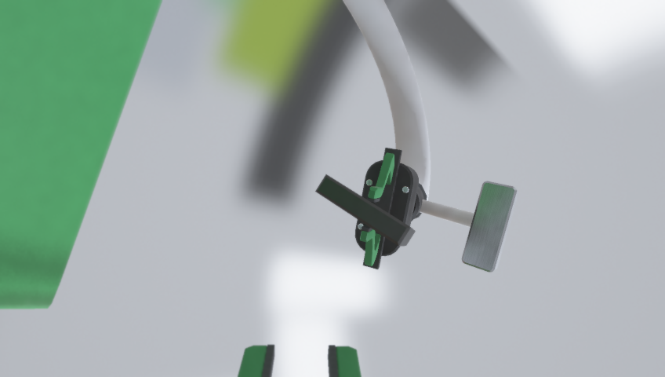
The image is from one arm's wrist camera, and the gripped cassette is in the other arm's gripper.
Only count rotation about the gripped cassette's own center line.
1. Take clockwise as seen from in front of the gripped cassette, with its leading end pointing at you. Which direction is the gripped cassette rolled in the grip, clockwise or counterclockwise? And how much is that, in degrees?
clockwise, 20°
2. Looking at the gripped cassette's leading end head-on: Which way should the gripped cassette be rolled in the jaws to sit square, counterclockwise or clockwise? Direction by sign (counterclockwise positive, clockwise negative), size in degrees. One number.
+20
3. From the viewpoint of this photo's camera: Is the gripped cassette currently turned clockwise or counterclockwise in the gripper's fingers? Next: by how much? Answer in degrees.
clockwise, 20°
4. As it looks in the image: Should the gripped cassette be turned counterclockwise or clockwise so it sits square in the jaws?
counterclockwise
